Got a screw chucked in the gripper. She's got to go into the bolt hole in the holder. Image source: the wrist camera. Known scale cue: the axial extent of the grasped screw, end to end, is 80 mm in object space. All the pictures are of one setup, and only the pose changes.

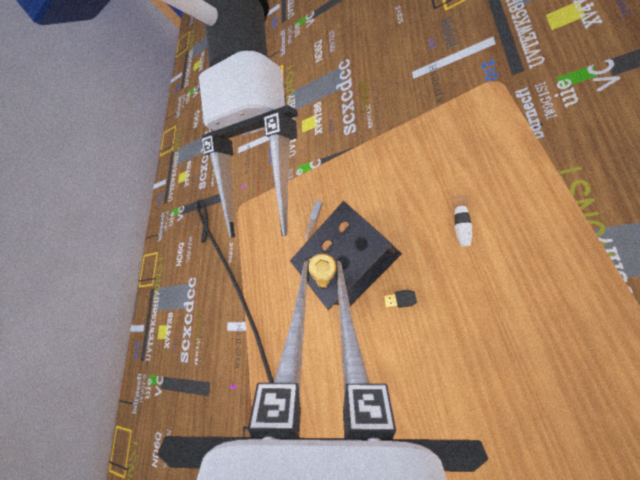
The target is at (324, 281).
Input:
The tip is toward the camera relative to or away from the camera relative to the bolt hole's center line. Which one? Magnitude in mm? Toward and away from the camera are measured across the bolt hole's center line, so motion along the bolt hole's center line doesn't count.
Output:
4.7 mm toward
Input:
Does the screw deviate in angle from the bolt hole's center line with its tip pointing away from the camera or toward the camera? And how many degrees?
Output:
27° away

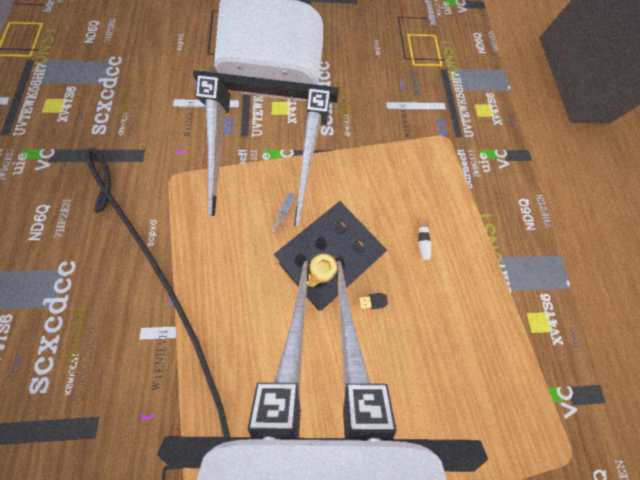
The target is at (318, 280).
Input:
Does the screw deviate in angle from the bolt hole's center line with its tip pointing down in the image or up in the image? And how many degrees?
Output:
0°

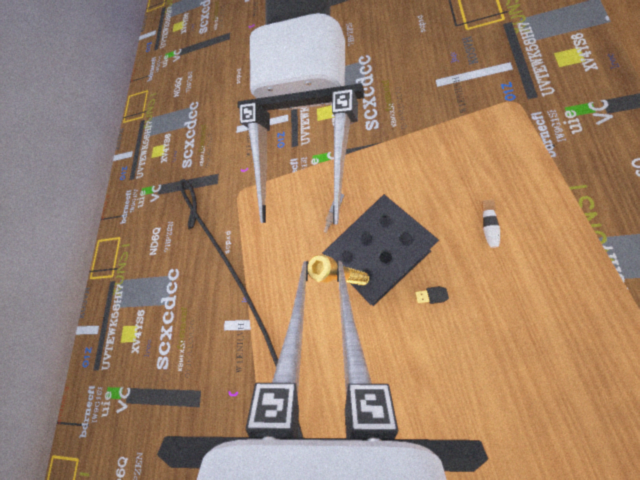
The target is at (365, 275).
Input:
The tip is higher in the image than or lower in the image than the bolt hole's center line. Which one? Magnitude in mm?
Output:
4.4 mm lower
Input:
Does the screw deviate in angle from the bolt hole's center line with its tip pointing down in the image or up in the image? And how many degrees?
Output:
0°

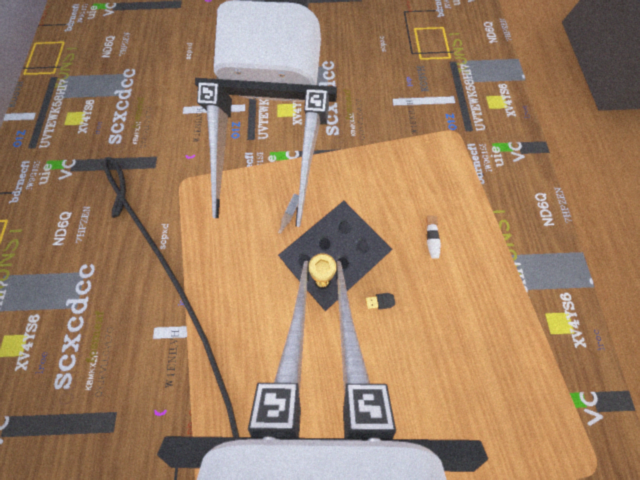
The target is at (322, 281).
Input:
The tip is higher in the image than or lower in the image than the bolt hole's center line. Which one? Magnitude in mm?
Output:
0.0 mm
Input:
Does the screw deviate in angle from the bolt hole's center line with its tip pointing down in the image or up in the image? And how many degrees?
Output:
0°

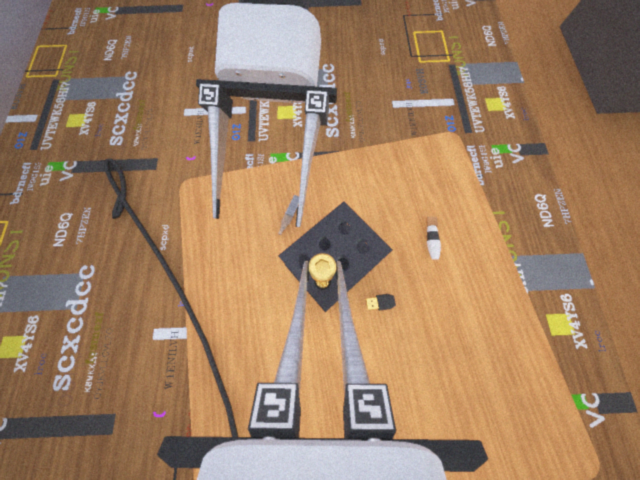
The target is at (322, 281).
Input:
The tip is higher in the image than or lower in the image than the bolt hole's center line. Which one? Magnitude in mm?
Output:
0.0 mm
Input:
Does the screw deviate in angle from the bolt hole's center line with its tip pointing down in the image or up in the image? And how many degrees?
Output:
0°

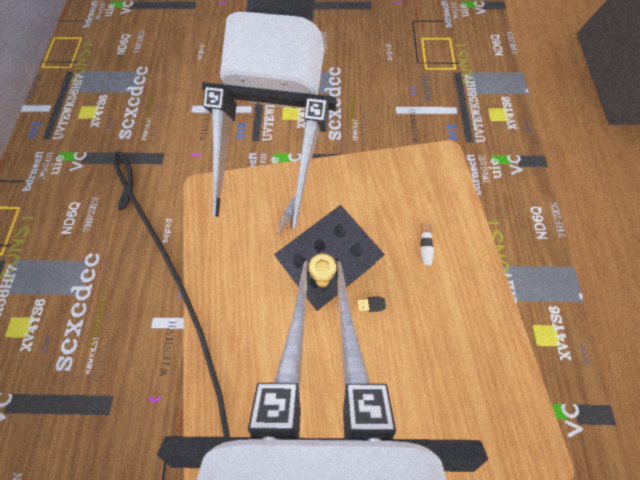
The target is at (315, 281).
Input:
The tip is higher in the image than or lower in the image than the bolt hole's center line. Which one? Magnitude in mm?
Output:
0.5 mm lower
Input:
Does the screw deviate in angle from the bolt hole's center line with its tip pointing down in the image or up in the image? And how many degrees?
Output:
0°

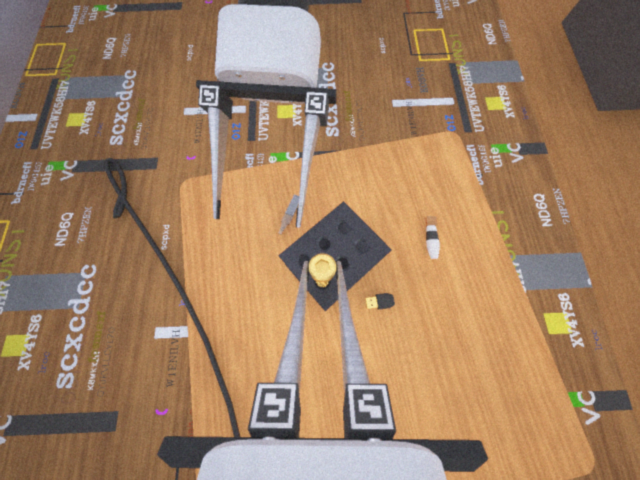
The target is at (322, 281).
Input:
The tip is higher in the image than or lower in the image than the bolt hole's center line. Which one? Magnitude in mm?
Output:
0.0 mm
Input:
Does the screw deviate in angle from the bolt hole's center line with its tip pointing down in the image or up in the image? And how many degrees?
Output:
0°

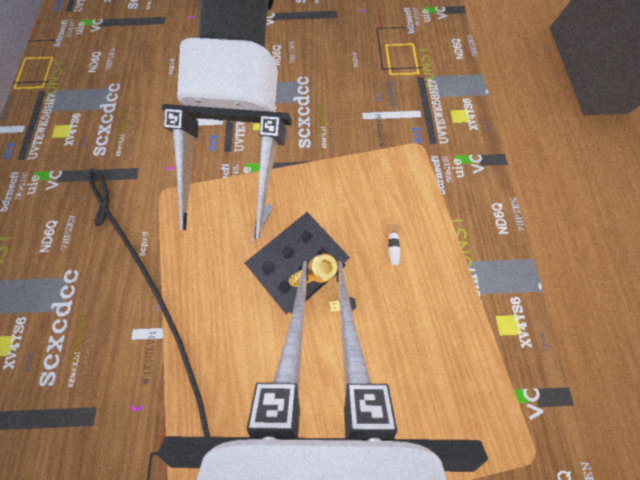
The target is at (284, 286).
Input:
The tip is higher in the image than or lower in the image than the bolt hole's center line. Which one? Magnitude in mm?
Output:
2.9 mm higher
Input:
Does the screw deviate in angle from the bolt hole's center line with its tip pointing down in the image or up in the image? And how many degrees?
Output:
0°
